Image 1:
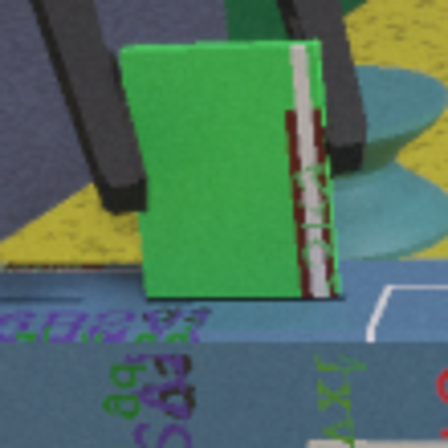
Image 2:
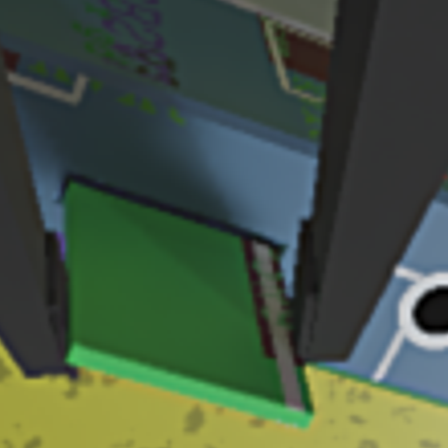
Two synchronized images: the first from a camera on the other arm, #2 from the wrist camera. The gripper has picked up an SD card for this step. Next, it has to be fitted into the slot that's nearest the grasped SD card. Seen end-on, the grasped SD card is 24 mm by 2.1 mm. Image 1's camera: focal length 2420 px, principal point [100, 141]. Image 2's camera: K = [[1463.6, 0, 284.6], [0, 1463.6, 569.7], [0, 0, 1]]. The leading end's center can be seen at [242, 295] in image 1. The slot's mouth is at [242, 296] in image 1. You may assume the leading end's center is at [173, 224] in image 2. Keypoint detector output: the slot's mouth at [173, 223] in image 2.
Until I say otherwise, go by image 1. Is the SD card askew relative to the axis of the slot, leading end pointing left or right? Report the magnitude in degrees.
0°

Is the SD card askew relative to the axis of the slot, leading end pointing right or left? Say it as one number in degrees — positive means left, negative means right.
0

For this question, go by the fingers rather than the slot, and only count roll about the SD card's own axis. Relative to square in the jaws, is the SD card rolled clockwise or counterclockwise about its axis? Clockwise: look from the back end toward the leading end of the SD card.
clockwise
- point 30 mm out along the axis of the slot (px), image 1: [219, 62]
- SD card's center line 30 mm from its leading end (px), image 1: [219, 60]
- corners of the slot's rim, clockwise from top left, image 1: [148, 292], [344, 291], [339, 300], [143, 300]
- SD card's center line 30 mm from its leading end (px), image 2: [192, 377]
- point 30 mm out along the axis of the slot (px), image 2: [191, 376]
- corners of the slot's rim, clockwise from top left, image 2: [67, 175], [281, 246], [272, 267], [59, 199]
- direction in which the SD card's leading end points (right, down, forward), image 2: [-0.12, -0.65, 0.75]
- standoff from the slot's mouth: 0.02 cm
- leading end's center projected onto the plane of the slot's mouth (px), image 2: [173, 223]
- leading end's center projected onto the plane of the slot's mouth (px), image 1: [242, 296]
